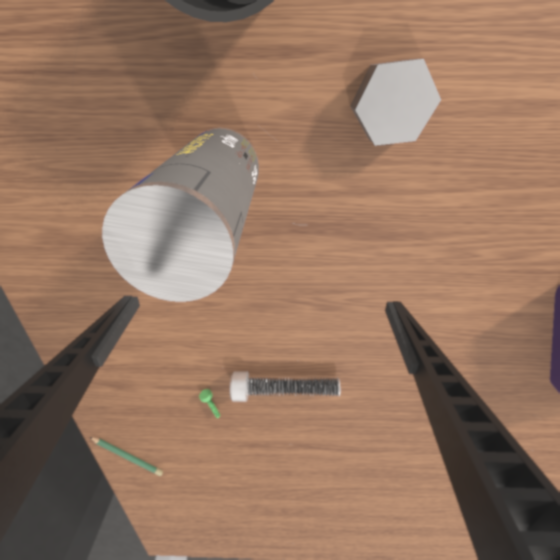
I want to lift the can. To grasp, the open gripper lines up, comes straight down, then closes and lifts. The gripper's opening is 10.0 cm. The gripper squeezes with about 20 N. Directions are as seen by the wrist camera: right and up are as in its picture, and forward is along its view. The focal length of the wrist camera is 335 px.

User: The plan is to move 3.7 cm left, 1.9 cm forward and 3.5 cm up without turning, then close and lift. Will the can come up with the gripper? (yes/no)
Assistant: yes

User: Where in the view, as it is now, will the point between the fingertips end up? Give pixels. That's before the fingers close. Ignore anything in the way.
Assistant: (182, 225)

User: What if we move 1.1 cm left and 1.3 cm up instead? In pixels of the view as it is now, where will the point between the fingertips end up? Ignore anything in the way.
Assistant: (234, 271)

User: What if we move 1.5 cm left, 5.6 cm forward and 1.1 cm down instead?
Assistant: (241, 315)

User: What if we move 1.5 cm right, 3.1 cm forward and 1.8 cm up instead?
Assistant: (295, 262)

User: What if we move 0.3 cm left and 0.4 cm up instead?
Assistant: (254, 292)

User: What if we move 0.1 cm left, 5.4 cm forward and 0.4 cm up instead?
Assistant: (265, 288)

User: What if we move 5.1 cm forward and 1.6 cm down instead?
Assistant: (266, 326)

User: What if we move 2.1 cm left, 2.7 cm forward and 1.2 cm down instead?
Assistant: (221, 323)

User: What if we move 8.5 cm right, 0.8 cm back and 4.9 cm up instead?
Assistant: (483, 177)
